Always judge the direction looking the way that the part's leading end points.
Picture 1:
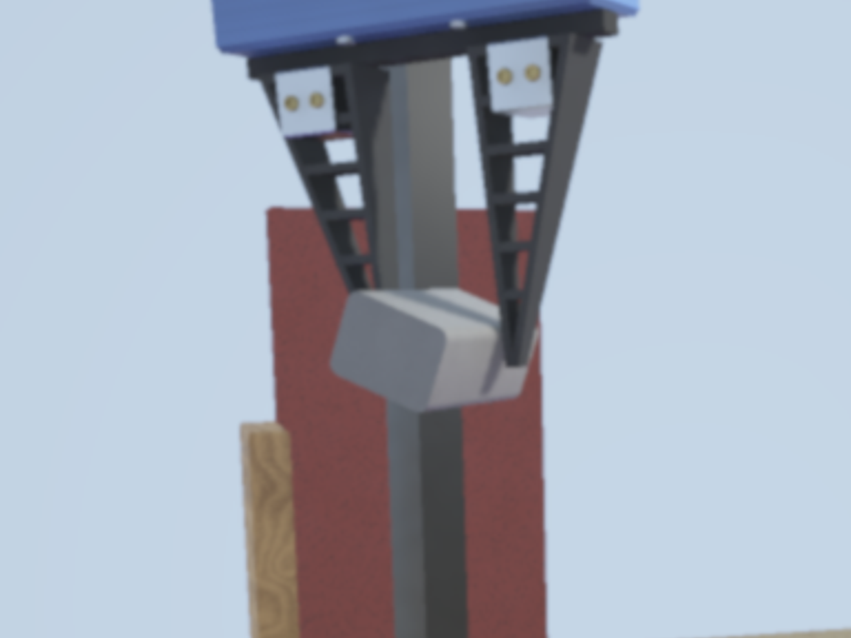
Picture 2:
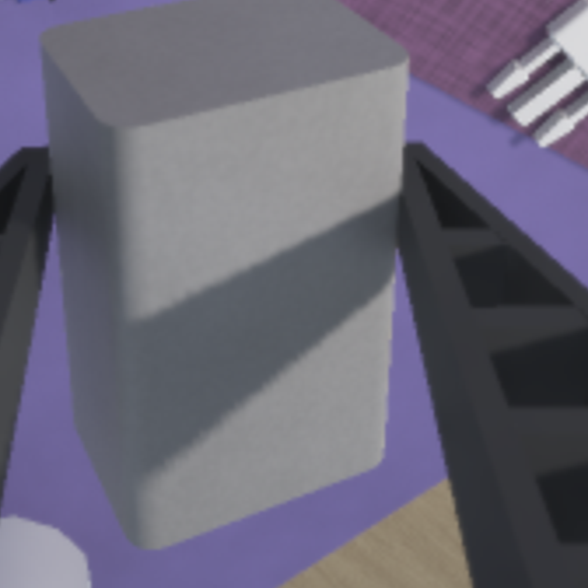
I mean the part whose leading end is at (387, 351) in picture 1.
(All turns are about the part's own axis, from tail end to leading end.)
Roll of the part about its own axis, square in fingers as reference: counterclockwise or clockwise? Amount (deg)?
Counterclockwise, 24.5°

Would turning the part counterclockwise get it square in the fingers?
No
